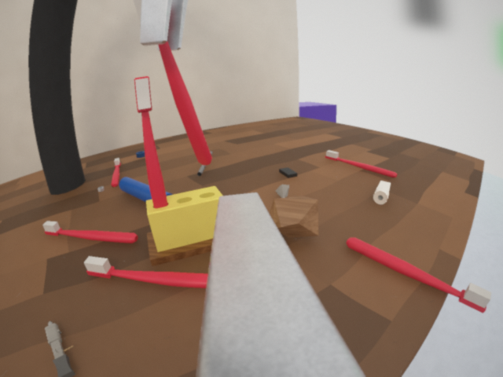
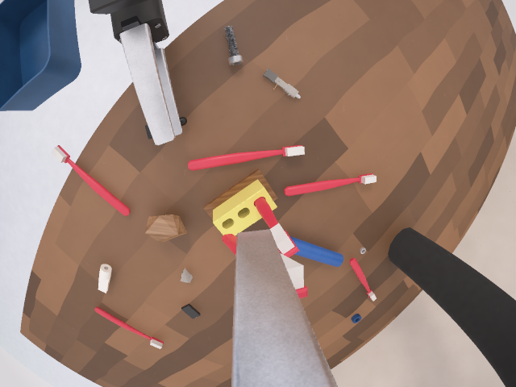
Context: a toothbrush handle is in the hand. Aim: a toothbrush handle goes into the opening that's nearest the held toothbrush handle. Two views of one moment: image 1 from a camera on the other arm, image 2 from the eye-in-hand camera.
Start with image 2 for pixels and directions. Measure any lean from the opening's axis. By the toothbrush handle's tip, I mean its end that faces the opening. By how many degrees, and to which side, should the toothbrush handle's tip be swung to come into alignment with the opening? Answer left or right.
9 degrees, right
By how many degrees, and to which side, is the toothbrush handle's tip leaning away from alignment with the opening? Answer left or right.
9 degrees, left
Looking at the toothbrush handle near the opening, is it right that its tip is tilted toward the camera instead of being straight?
No
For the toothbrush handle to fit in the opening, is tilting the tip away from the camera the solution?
No
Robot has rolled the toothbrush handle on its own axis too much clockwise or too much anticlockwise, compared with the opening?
clockwise
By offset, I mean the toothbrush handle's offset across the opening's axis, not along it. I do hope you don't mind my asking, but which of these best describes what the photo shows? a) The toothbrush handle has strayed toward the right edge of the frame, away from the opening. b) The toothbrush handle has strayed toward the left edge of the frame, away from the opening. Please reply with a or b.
b
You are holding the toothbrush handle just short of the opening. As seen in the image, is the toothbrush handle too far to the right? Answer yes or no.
No
